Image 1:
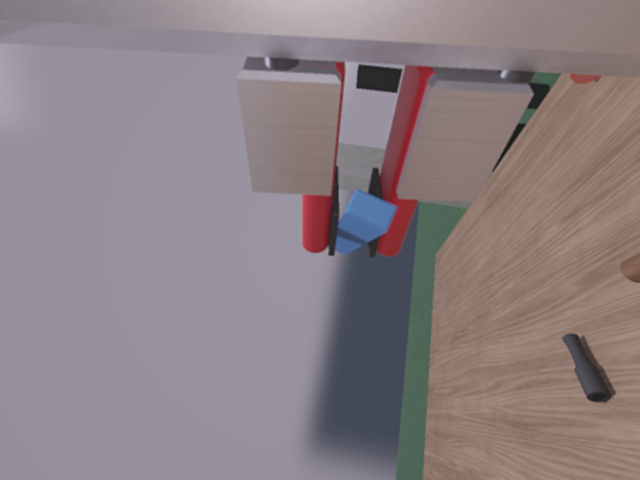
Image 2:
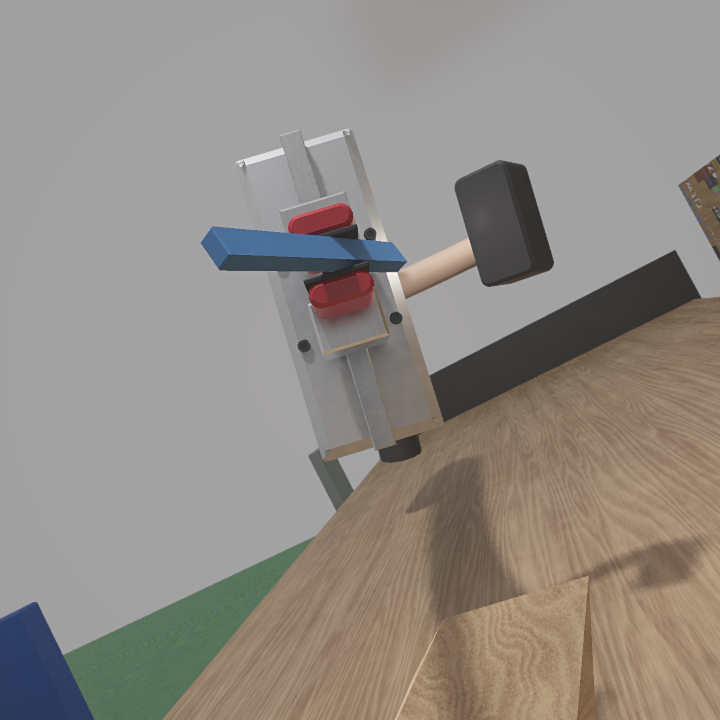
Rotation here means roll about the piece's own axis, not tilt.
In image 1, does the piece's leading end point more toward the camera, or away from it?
away
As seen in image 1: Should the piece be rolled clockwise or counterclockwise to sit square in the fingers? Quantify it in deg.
22 degrees counterclockwise
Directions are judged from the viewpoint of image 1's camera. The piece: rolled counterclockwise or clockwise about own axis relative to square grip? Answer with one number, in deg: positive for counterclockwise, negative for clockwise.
-22
